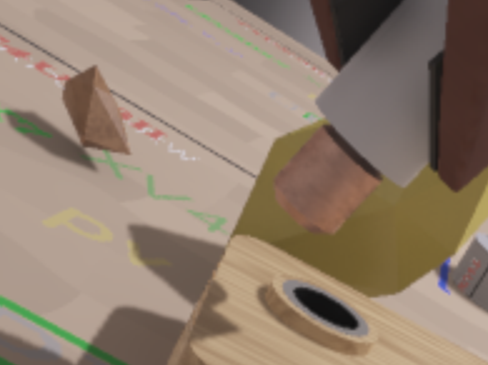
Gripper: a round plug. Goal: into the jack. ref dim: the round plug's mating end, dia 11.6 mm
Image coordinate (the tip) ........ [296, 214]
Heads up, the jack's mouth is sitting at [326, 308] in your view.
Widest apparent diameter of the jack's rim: 75 px
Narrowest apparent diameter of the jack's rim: 23 px
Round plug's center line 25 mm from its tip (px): [413, 86]
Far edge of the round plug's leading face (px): [299, 209]
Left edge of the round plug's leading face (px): [275, 194]
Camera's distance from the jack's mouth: 16.1 cm
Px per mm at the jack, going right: 6.4
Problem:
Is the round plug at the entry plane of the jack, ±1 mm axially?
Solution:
No
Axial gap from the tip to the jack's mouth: 12.4 mm
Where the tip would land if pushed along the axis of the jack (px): [258, 283]
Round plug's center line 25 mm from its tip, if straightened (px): [380, 61]
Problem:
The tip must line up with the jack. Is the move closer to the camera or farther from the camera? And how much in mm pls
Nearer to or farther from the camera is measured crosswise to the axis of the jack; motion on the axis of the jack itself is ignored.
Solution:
Farther, 6.0 mm
